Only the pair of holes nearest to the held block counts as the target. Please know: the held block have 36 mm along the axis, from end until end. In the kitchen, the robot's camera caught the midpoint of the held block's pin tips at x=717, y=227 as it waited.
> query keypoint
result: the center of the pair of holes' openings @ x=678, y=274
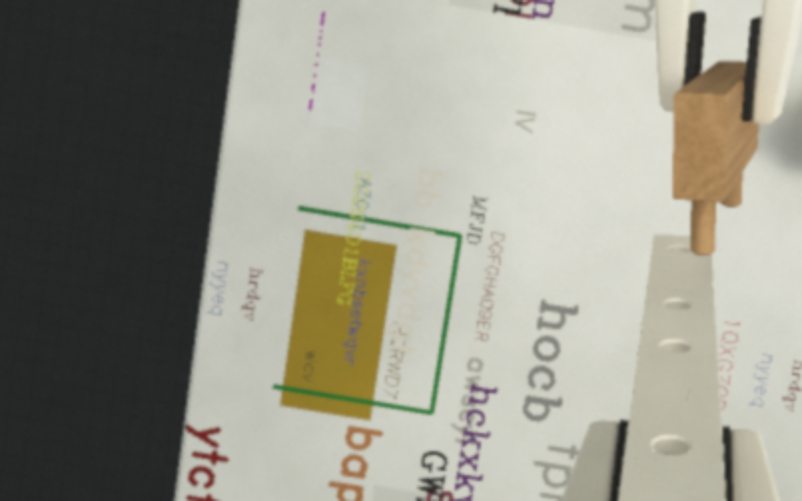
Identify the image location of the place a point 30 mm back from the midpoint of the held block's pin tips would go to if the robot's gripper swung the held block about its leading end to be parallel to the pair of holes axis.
x=724, y=100

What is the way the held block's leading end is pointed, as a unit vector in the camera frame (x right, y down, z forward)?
[0.00, 0.98, 0.21]

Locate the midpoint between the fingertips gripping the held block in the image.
x=719, y=115

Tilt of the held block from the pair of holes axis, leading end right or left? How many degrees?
Right, 1.5 degrees

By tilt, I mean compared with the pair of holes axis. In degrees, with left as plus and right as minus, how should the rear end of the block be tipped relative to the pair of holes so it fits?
-1.5°

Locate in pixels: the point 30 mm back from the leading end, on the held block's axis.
x=721, y=100

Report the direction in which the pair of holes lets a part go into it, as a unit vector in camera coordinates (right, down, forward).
[-0.03, 0.98, 0.21]

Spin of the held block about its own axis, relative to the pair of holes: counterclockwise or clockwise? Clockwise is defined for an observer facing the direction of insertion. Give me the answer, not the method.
Clockwise

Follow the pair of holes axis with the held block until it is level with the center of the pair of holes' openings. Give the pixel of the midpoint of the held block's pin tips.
x=715, y=276
